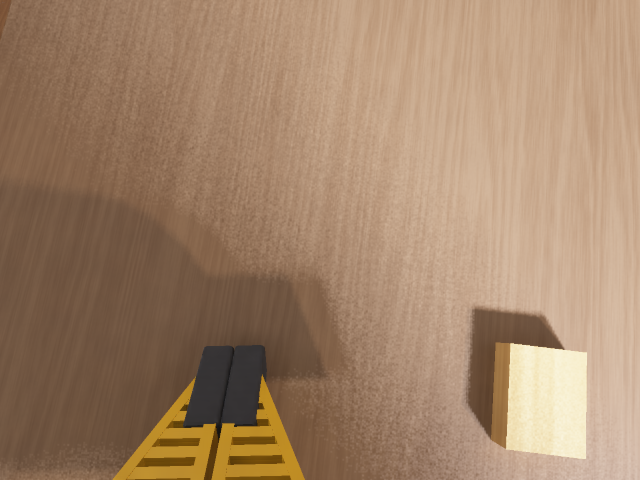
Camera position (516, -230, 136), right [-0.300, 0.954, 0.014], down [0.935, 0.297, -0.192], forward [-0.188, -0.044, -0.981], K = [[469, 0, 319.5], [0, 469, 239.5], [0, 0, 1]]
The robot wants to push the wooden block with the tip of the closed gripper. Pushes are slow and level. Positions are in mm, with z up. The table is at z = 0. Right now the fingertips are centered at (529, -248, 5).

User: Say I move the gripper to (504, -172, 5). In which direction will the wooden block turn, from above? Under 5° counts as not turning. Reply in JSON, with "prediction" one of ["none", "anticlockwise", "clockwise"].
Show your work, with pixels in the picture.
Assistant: The push goes from (236, 358) to (529, 352).
In the picture, it goes mostly right.
The center of mass is at (537, 397).
The push's line passes above the center of mass.
Pushing right, above the center of mass, turns it clockwise.
Answer: {"prediction": "clockwise"}
